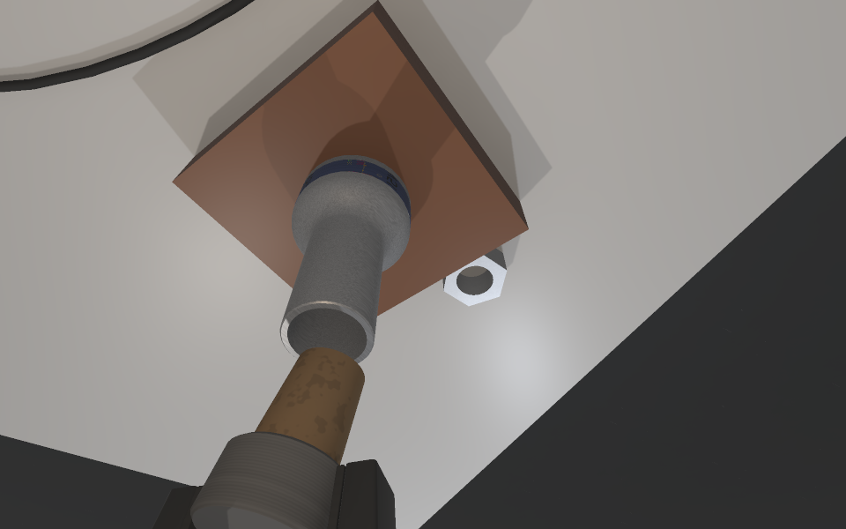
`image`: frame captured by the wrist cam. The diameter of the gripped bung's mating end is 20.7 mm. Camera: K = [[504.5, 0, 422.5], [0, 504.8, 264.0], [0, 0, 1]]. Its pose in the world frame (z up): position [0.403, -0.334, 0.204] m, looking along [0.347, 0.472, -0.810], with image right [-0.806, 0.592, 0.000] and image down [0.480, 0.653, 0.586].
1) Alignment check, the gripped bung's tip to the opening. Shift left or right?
Left

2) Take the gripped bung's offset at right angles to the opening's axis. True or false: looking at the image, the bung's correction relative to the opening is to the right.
False

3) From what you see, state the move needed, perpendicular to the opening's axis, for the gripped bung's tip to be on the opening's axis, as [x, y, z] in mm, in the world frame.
[-3.2, -6.2, 0.0]

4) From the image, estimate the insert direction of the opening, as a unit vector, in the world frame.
[0.00, 0.00, -1.00]

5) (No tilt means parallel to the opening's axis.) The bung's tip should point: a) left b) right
a

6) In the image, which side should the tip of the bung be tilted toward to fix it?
Left

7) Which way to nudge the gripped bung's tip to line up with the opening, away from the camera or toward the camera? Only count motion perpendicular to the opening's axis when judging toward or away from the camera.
Toward

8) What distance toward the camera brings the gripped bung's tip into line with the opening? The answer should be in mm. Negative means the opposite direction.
6

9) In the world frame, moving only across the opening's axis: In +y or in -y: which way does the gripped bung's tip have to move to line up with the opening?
-y

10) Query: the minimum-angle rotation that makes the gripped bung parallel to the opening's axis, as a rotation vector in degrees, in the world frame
[-4, -11, 0]

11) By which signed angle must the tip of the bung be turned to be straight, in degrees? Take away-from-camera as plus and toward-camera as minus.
+6°

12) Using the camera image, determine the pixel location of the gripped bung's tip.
[331, 371]

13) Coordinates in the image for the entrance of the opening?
[327, 338]

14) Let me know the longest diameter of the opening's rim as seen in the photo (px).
80 px

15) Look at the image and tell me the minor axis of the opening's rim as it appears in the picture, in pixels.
56 px

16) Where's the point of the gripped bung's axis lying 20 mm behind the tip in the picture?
[301, 438]

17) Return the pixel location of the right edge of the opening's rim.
[366, 345]

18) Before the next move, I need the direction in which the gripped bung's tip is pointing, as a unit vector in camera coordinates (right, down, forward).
[0.20, -0.62, 0.76]

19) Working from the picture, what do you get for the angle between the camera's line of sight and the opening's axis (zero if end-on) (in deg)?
45 degrees

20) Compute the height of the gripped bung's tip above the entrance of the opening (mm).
5 mm

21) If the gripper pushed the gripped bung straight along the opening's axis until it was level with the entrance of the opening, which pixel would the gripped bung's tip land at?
[334, 356]

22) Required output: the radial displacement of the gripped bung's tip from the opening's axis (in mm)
7 mm

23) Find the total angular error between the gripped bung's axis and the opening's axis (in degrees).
12 degrees
